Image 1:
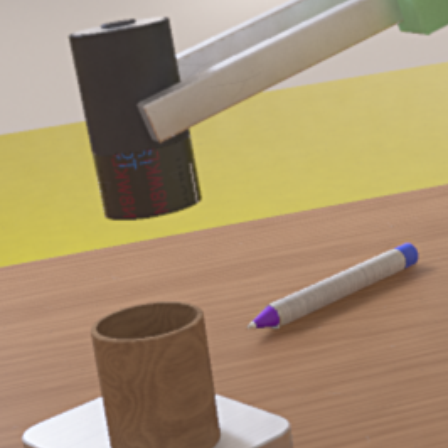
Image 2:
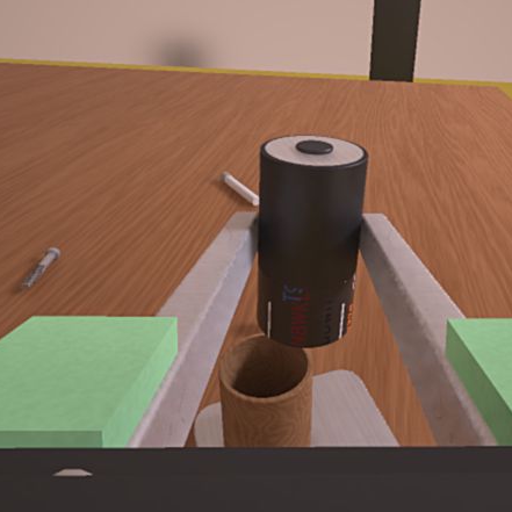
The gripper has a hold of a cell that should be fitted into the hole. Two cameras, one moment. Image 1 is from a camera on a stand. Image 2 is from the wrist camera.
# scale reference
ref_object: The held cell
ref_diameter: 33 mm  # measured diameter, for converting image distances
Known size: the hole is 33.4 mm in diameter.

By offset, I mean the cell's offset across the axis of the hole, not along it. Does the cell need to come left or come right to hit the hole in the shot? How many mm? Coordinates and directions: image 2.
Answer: Left, 14.1 mm
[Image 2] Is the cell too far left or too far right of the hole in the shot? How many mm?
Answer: Right, 14.1 mm
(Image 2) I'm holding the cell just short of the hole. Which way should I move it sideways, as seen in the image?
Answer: Left.
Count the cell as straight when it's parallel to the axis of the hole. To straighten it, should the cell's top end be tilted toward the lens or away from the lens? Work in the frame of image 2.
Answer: Toward the lens, 1.5 degrees.
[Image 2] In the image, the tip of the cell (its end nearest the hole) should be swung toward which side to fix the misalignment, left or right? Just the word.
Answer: right
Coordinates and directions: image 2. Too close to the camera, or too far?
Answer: Too close.
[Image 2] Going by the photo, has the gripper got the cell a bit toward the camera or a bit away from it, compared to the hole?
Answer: A bit toward the camera, 12.7 mm.
